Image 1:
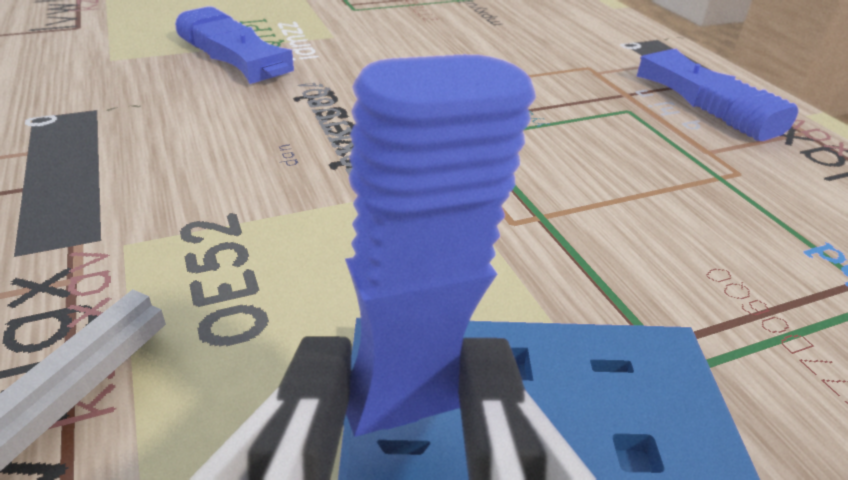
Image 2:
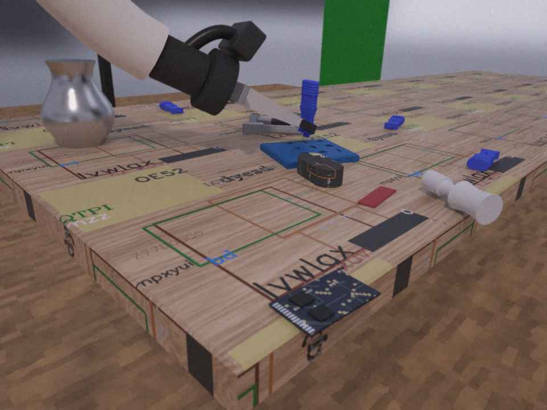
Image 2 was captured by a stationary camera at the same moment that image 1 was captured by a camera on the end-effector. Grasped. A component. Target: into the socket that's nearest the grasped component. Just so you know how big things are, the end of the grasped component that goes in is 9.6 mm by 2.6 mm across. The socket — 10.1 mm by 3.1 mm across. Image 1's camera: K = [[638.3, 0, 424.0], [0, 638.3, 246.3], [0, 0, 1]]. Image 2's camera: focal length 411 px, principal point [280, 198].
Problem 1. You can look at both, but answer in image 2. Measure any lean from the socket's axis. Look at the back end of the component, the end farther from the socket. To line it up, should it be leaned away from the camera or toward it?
Away
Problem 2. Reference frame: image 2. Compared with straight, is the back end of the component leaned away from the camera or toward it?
Toward the camera
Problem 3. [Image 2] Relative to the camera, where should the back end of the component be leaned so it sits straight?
Away from the camera
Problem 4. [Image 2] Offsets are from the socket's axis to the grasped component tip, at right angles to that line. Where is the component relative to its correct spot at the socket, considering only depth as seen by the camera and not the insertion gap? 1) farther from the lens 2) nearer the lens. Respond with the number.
1
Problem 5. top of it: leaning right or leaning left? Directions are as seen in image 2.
right
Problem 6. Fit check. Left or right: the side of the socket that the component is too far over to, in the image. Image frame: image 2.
Right
